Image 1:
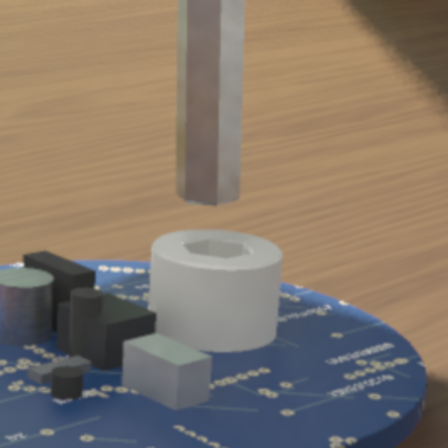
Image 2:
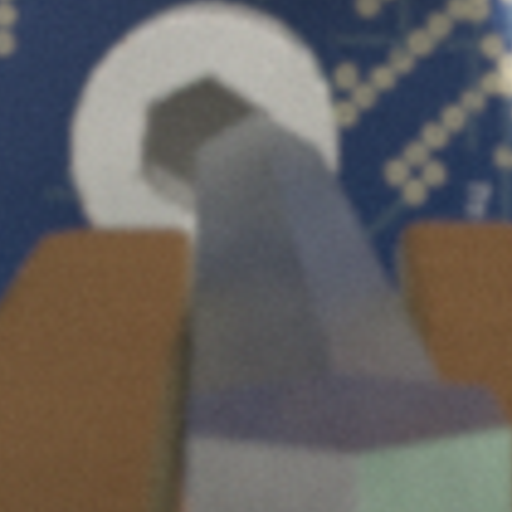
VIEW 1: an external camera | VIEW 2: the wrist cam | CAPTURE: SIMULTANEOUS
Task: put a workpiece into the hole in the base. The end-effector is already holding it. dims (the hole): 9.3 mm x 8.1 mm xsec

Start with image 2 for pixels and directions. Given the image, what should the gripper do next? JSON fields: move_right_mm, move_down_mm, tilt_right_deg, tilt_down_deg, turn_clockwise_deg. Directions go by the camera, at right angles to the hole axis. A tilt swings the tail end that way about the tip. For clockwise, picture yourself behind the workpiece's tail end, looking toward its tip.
{"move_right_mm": -3.5, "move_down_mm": -1.3, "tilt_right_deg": -2, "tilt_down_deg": 1, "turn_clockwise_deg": 3}
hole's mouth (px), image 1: x=217, y=247
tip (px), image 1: x=207, y=199
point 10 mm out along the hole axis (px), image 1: x=222, y=171
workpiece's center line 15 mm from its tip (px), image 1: x=209, y=84
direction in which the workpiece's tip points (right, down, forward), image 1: [-0.02, 0.93, 0.36]
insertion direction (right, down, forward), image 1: [-0.07, 0.93, 0.37]
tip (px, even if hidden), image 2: x=257, y=181
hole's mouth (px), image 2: x=204, y=148
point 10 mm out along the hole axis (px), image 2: x=197, y=170
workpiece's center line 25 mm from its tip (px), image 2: x=270, y=242
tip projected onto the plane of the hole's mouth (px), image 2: x=259, y=168
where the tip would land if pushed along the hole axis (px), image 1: x=204, y=239

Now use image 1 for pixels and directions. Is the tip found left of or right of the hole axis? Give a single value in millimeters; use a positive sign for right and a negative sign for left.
-1.7

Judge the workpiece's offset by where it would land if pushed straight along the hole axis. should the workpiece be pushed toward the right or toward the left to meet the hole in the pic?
toward the right

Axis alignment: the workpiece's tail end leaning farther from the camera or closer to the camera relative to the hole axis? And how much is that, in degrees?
1° farther

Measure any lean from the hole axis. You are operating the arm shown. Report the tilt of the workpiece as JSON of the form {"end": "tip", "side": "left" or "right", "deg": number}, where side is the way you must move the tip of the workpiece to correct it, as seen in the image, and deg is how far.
{"end": "tip", "side": "left", "deg": 3}
